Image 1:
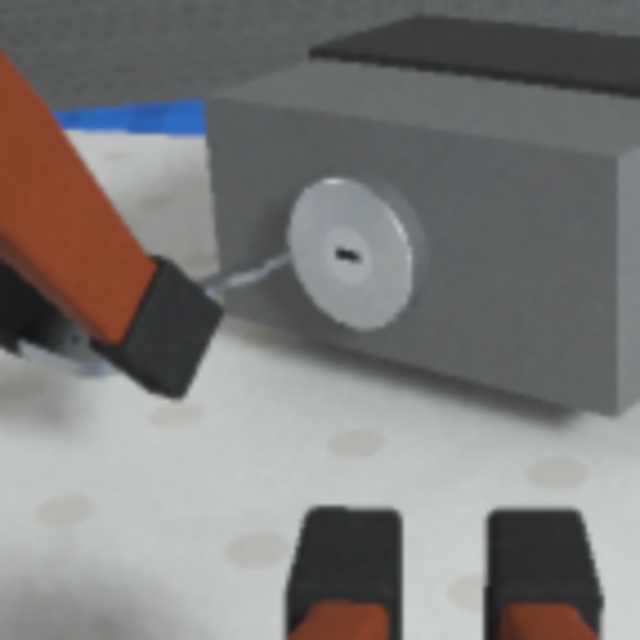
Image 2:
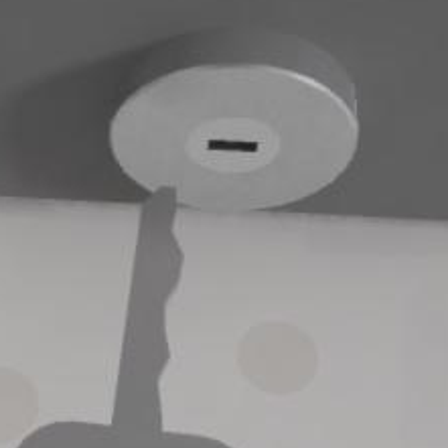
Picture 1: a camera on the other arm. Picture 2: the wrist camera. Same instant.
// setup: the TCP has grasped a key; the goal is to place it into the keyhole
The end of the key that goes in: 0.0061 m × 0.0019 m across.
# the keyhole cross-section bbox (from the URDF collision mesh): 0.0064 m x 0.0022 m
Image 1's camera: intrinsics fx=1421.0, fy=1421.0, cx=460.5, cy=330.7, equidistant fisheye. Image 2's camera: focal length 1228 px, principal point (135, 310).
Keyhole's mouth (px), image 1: (347, 255)
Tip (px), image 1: (289, 254)
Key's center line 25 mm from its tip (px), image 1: (195, 294)
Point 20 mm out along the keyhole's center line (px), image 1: (281, 287)
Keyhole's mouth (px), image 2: (232, 145)
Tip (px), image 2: (169, 190)
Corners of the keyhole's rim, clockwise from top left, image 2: (208, 139), (258, 141), (256, 152), (207, 149)
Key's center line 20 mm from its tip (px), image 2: (150, 333)
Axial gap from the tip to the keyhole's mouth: 8.5 mm
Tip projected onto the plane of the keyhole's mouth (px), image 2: (171, 134)
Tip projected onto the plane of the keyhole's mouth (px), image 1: (316, 241)

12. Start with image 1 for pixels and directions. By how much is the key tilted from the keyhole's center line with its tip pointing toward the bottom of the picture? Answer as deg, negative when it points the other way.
+2

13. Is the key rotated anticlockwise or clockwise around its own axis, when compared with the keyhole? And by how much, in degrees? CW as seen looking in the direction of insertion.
1 deg anticlockwise

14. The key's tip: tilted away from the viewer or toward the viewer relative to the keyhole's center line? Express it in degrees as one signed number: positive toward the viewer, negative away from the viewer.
+4

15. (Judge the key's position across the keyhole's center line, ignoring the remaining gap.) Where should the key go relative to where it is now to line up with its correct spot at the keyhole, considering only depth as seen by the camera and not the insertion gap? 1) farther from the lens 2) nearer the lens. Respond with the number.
2
